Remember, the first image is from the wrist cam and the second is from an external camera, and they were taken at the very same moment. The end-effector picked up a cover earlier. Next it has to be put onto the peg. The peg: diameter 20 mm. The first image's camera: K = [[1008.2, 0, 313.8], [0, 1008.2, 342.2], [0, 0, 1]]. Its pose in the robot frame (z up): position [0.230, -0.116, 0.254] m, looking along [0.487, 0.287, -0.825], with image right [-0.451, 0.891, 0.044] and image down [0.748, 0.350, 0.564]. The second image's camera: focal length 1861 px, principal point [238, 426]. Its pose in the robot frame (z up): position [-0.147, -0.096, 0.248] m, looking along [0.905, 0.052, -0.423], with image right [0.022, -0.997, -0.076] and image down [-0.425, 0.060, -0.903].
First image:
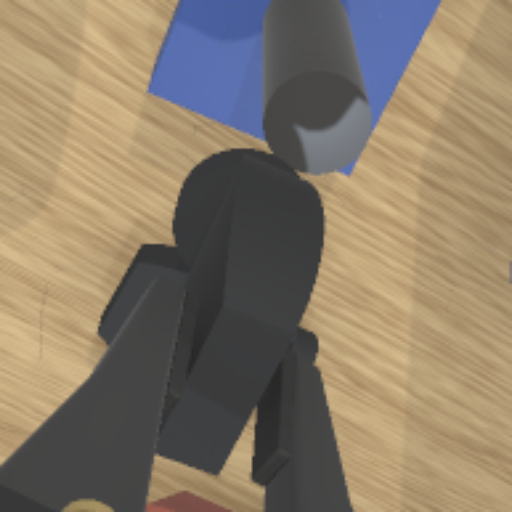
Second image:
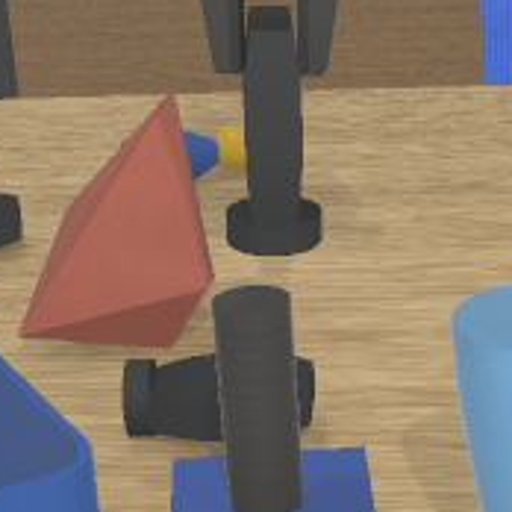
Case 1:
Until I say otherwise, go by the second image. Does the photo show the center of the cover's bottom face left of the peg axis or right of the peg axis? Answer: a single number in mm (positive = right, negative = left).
7

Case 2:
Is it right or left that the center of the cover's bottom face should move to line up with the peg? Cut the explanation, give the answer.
left

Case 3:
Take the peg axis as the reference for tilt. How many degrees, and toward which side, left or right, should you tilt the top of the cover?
3 degrees, left

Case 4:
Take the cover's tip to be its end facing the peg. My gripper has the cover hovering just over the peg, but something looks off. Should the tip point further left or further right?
Further right.

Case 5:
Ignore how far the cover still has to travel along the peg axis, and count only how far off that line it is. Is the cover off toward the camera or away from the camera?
away from the camera

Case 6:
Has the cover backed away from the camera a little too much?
Yes

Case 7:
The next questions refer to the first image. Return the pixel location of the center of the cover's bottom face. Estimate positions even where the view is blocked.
[245, 210]

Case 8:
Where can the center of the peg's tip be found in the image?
[317, 124]

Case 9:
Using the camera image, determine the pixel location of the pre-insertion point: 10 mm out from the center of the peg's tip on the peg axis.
[320, 146]

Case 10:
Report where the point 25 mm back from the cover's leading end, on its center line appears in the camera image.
[236, 277]

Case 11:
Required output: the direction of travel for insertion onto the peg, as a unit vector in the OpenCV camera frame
[-0.04, -0.56, 0.82]

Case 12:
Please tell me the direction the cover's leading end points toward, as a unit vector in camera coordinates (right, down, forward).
[0.00, -0.54, 0.84]

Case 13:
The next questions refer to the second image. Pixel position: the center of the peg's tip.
[250, 299]

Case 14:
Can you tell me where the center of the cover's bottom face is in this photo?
[274, 240]

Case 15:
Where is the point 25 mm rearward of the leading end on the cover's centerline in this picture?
[272, 146]

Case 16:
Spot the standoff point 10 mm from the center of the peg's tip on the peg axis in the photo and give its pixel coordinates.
[247, 262]

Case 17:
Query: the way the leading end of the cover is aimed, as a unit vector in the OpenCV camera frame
[0.03, 0.90, 0.43]

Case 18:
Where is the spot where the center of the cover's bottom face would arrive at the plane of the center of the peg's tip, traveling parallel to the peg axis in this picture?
[276, 273]

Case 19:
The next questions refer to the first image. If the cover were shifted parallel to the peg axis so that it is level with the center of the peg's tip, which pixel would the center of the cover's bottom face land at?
[245, 189]

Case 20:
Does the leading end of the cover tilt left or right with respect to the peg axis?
right

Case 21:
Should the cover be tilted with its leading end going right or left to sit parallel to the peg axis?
left
